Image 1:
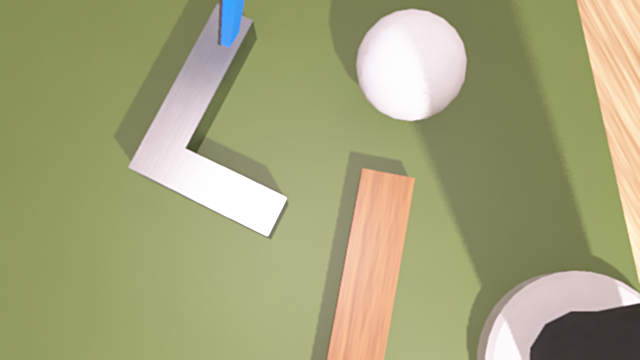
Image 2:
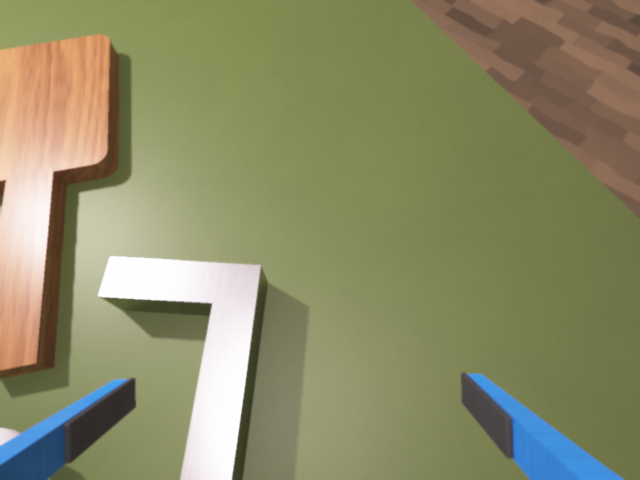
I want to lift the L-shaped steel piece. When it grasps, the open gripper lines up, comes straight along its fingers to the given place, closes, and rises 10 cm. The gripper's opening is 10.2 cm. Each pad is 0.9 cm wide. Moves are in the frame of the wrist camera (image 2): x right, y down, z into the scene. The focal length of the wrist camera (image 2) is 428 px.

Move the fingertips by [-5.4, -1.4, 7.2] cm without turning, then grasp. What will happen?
It's held firmly, and lifts cleanly.

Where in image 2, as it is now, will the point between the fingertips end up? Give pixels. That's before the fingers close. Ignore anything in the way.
[192, 307]
